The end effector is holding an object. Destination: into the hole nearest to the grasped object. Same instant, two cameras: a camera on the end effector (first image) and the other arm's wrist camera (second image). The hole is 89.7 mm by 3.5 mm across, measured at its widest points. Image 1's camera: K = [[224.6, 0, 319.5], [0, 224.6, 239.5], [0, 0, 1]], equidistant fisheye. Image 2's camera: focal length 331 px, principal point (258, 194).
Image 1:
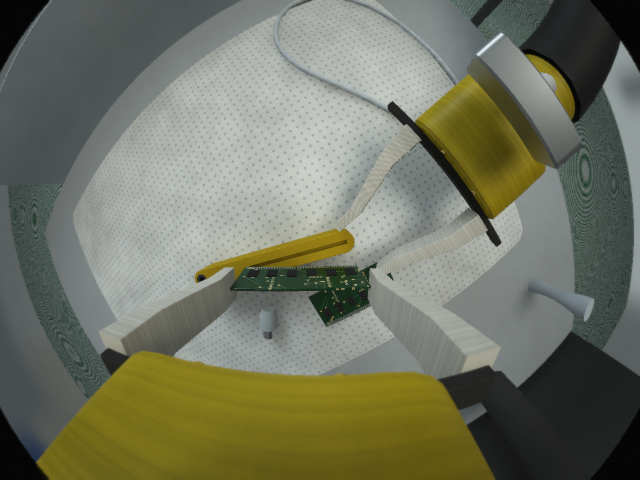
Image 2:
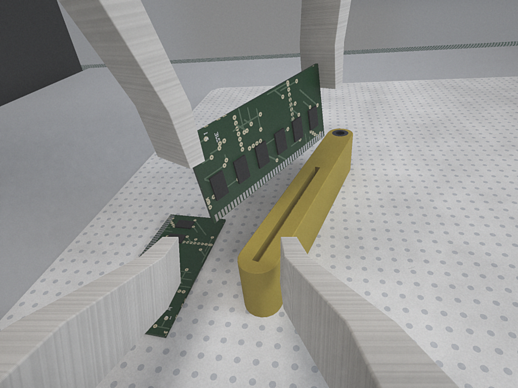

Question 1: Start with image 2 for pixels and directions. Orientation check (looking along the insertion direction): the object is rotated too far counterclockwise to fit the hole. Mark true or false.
False

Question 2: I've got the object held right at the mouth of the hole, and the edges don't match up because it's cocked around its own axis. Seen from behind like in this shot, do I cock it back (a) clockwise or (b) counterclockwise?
b

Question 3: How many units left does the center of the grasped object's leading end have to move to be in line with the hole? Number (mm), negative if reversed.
-8

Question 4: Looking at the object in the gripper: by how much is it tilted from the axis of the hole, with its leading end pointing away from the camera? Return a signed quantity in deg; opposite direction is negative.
+1

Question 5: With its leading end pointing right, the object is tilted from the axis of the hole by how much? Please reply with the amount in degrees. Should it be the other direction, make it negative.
+6

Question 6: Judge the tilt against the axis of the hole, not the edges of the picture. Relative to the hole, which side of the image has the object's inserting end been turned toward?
Right

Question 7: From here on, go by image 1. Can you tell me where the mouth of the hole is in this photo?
(296, 255)

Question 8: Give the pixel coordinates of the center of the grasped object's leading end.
(300, 267)

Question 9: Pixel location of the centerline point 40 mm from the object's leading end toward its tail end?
(300, 289)

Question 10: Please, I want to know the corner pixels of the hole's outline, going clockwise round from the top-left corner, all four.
(249, 265), (345, 239), (346, 243), (250, 269)

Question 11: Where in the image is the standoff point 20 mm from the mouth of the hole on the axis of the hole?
(293, 260)

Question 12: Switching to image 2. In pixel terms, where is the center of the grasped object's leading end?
(276, 173)

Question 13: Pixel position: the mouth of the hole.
(292, 205)

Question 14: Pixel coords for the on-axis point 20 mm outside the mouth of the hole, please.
(290, 174)

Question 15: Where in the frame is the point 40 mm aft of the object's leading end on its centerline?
(261, 98)

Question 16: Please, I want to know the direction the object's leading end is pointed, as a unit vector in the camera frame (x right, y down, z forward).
[0.19, 0.80, 0.56]

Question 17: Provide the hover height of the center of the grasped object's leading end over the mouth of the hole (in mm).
22 mm

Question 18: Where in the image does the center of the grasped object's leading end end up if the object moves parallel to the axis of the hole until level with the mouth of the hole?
(278, 207)

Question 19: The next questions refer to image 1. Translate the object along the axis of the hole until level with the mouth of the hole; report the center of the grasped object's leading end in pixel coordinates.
(303, 260)
